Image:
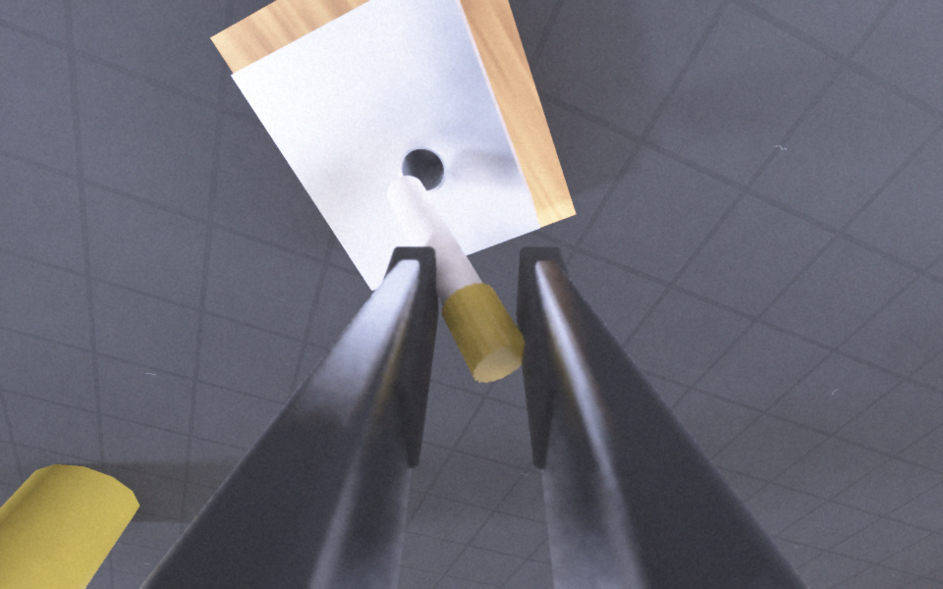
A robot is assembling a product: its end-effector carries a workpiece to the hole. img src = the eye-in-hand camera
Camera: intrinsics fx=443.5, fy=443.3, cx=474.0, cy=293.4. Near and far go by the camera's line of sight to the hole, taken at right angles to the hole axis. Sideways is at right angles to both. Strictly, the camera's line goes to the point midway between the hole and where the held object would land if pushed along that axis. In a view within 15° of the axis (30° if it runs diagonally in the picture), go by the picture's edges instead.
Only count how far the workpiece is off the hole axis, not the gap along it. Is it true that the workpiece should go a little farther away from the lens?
No
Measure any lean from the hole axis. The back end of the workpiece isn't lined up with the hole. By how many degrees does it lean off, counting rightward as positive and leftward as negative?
+30°
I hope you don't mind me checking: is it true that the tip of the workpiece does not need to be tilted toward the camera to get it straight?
Yes
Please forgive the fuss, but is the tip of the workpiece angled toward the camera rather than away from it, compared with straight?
Yes
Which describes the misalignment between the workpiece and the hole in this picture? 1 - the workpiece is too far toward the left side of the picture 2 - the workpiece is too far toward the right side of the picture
1
